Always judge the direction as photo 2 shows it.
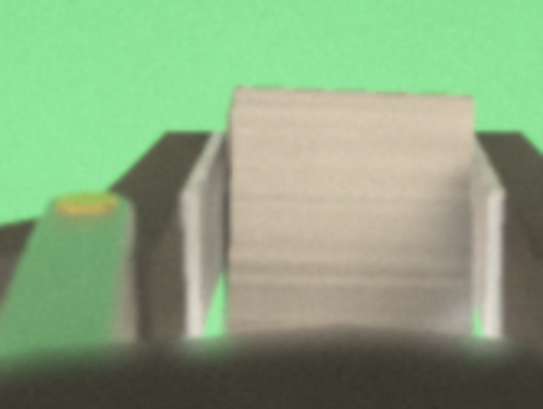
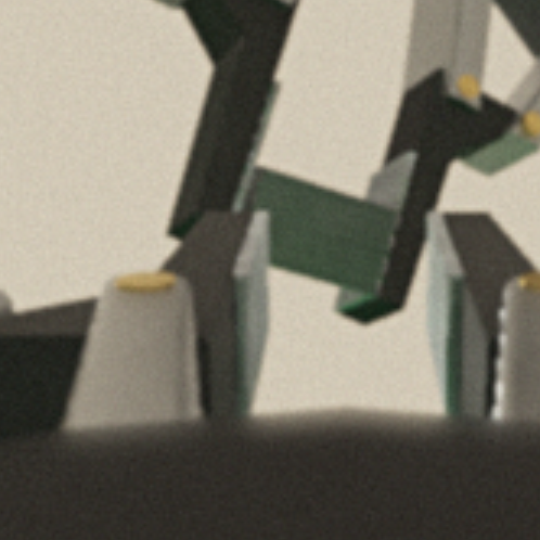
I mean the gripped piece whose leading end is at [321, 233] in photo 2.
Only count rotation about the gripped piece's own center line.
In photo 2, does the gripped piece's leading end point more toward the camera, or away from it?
Toward

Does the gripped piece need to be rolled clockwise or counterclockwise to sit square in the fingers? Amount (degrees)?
Clockwise, 8°
